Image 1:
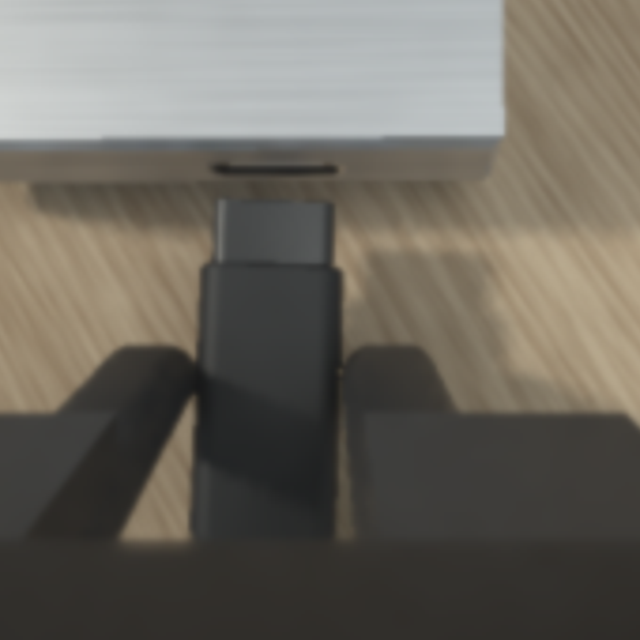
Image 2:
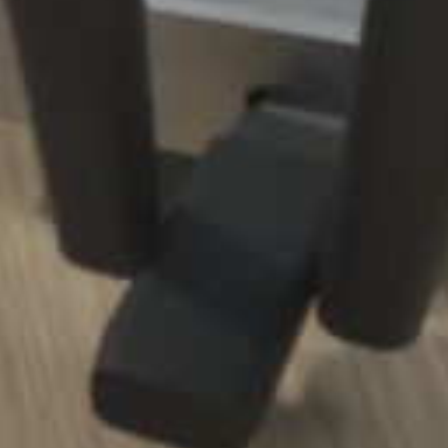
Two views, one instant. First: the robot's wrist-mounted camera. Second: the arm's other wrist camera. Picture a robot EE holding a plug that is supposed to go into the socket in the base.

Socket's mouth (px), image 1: x=276, y=169
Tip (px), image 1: x=275, y=203
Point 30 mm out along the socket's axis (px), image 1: x=271, y=382
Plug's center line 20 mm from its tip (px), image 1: x=270, y=346
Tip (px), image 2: x=297, y=143
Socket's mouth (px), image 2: x=306, y=122
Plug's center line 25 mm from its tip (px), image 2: x=238, y=265
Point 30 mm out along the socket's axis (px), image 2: x=242, y=260
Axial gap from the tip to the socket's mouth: 4.9 mm
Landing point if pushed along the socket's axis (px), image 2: x=306, y=122
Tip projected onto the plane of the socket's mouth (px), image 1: x=276, y=169
